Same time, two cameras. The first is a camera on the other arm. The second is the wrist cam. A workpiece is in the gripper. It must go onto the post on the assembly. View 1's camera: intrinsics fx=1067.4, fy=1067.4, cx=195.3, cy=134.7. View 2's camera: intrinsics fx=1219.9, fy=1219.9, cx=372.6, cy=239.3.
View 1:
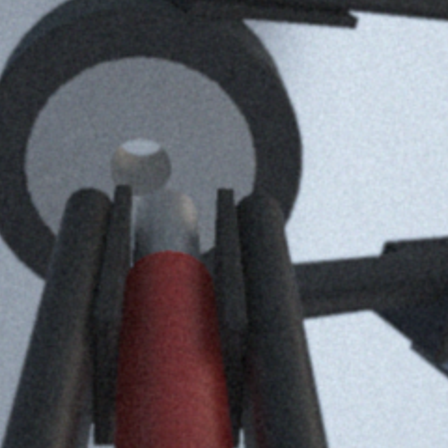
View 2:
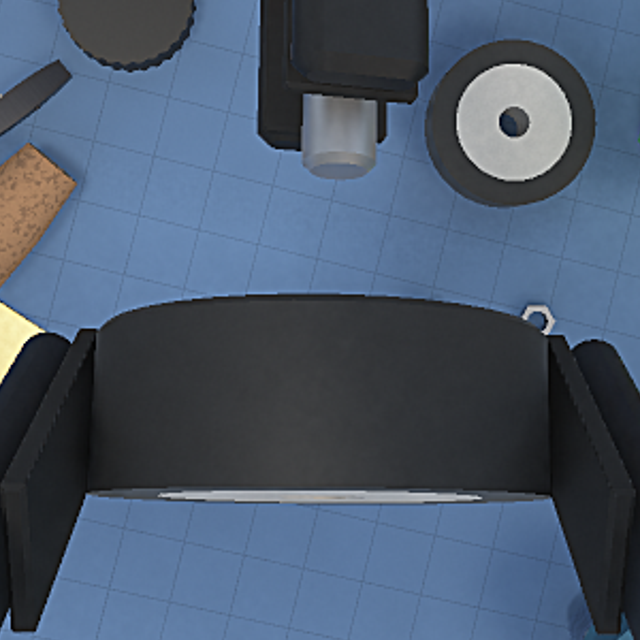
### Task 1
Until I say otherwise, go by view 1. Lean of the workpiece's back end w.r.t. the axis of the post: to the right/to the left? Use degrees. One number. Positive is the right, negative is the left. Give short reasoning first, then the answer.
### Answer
Leading end at (140, 168)
10 mm back along its center line: (141, 144)
If it were straight, that would be at (141, 144)
The difference has a component of 0.0 px to the left
At about 6.31 px/mm, that's 0.0 / 6.31 = 0.0 mm
Its back end leans asin(0.0 / 10) = 0° that way
Answer: 0
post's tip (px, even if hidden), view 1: (165, 214)
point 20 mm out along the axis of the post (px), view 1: (163, 159)
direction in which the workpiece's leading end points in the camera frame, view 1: [0.04, 0.34, -0.94]
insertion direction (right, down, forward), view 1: [0.04, 0.34, -0.94]
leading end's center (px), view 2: (323, 335)
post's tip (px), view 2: (339, 171)
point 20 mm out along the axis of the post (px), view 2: (336, 348)
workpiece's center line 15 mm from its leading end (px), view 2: (321, 473)
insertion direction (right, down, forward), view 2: [0.01, -0.97, 0.24]
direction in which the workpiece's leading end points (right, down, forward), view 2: [0.01, -0.97, 0.24]
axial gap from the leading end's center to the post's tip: 18.1 mm
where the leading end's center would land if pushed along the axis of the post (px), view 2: (326, 179)
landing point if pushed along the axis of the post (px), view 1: (139, 218)
